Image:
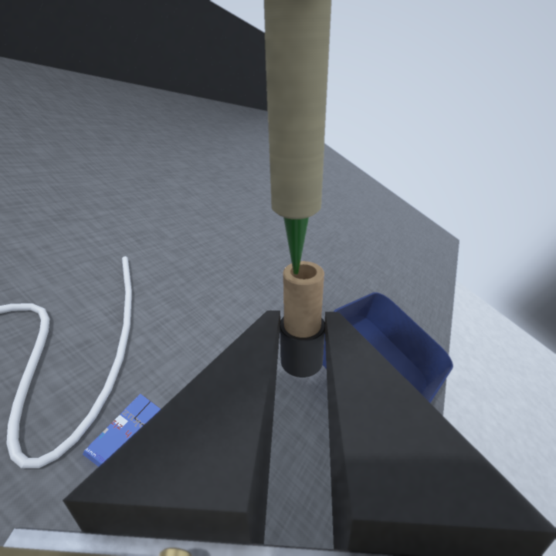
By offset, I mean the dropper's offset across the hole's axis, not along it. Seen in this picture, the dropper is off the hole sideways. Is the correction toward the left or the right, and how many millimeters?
Toward the right, 2.3 mm

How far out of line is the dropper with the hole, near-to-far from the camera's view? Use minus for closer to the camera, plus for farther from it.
-1.1 mm
